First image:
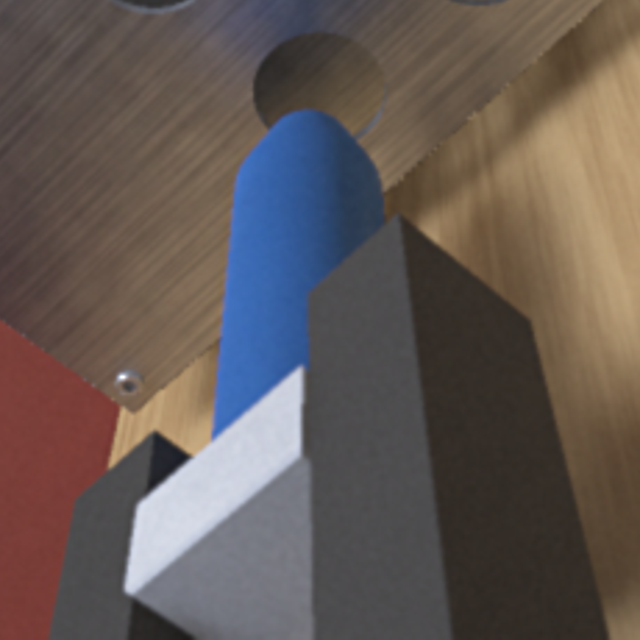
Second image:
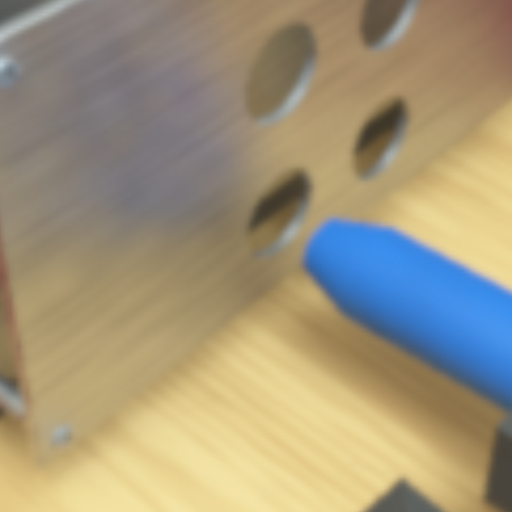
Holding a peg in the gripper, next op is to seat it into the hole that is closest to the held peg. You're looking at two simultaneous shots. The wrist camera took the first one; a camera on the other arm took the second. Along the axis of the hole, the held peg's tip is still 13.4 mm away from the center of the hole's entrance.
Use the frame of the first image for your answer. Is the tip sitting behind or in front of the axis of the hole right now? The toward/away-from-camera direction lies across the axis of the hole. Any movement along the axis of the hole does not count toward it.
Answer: Behind
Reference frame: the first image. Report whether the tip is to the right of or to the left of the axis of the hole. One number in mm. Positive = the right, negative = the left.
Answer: -2
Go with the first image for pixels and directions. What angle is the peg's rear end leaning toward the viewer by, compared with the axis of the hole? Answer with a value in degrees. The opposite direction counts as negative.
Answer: 0
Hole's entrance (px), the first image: (319, 92)
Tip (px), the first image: (308, 147)
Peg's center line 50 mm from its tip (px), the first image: (307, 371)
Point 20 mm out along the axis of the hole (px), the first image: (320, 159)
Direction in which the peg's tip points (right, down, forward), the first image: [0.00, -0.40, 0.91]
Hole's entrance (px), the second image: (280, 212)
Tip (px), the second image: (322, 246)
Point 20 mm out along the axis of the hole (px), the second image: (355, 254)
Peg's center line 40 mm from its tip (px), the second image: (485, 337)
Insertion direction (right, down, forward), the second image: [-0.78, -0.44, 0.45]
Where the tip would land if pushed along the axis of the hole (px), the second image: (272, 218)
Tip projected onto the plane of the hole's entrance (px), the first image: (309, 102)
